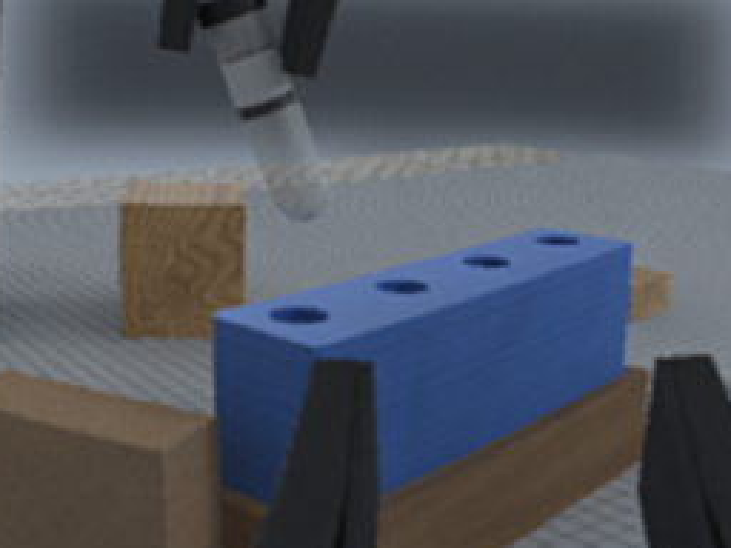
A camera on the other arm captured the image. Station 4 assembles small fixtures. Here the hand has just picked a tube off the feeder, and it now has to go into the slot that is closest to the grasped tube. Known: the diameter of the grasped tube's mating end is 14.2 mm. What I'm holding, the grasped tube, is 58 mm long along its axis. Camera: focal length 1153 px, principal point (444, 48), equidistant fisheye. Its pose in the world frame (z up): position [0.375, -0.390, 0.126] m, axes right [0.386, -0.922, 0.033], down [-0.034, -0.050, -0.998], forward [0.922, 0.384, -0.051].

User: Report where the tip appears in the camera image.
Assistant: (310, 218)

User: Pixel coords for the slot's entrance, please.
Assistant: (299, 314)

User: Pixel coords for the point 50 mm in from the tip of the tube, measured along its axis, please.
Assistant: (238, 26)

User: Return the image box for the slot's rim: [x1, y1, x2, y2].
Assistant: [269, 306, 328, 323]

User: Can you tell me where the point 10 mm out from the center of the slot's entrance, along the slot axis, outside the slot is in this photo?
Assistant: (299, 276)

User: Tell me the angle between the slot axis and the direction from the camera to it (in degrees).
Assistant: 74°

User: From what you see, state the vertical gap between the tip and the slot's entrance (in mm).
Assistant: 25.6 mm

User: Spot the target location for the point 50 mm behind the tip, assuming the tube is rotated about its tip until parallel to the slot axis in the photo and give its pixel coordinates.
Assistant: (314, 13)

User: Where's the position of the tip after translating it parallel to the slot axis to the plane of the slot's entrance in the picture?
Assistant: (308, 318)

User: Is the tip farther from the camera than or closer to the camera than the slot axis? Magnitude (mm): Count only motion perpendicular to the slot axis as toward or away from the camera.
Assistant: Hard to tell from this view: probably between 9.0 mm closer and 3.0 mm farther. I'd look again from closer, or from another side.

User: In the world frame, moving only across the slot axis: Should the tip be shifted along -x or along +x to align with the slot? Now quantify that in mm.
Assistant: +x, 1.1 mm

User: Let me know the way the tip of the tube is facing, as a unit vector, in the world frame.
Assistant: [0.23, -0.29, -0.93]

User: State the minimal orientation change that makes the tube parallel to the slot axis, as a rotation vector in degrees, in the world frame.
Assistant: [17, 14, 0]

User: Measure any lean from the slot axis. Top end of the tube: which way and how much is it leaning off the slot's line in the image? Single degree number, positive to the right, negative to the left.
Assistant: -21°

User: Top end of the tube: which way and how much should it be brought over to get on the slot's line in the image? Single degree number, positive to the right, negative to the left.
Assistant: 21°

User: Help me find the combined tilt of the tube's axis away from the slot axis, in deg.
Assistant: 22°
